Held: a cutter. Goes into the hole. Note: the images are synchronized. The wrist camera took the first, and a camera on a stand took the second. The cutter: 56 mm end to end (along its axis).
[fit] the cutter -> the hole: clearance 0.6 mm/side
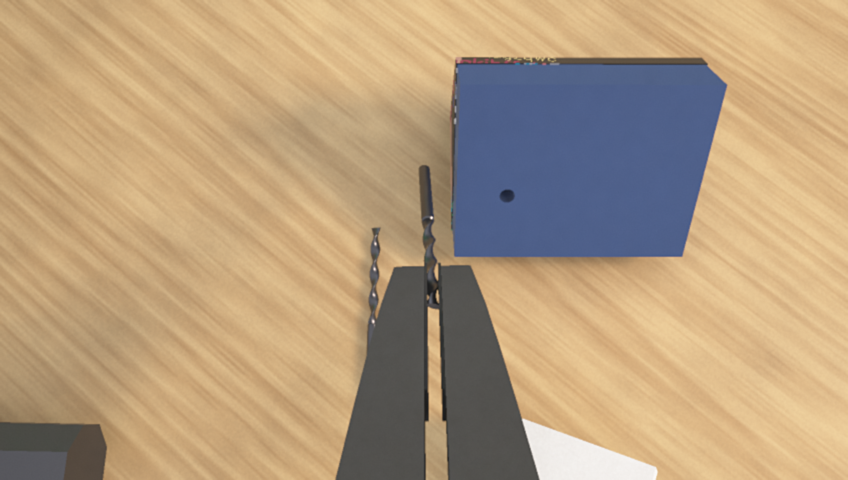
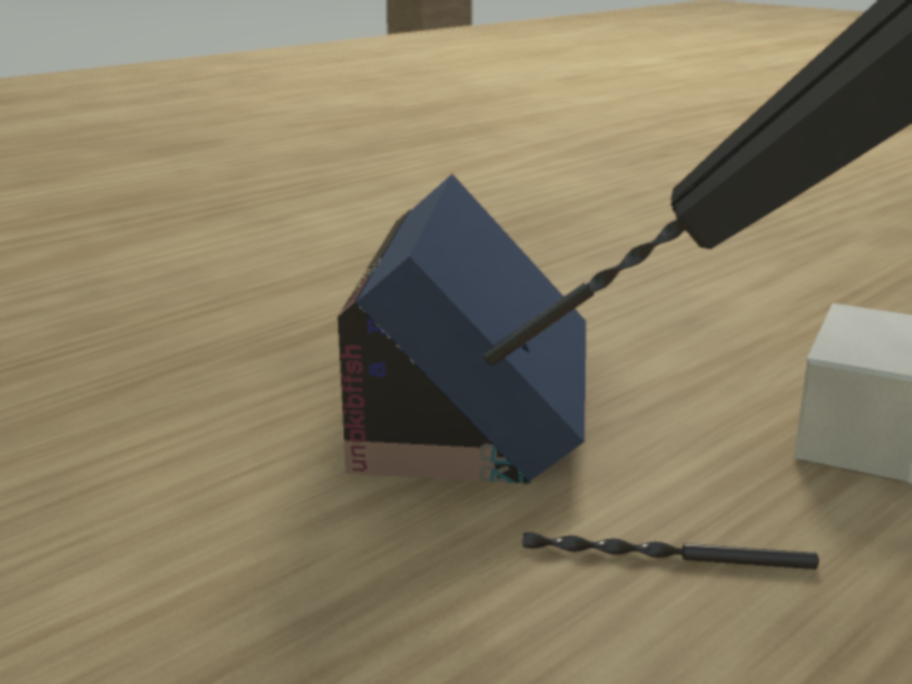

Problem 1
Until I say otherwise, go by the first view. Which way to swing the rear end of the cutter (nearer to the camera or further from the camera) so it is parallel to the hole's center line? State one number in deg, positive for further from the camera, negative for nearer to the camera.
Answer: -4.1

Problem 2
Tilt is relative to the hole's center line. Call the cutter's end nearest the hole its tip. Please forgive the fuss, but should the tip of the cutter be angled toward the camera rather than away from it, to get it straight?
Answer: No

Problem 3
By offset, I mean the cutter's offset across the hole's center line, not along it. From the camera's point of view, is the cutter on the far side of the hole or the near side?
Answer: The near side

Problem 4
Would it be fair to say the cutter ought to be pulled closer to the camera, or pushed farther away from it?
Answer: pushed

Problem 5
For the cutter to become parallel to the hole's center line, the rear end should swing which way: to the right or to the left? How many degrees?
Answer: left, 1.5 degrees
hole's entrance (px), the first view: (507, 196)
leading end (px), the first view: (424, 169)
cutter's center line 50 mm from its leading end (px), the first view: (432, 286)
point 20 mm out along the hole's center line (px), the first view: (515, 233)
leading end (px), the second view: (487, 359)
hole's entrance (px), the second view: (523, 344)
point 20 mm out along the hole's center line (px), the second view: (592, 290)
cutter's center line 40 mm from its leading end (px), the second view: (654, 243)
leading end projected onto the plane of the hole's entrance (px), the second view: (486, 360)
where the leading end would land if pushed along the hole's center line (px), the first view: (424, 168)

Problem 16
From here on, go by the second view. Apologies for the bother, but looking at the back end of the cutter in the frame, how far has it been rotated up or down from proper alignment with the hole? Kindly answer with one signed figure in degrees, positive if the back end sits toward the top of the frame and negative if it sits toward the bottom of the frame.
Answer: -3.2°

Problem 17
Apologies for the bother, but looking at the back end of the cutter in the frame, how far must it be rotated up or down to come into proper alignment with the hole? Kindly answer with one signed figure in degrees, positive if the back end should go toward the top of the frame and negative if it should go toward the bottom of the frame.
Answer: +3.2°
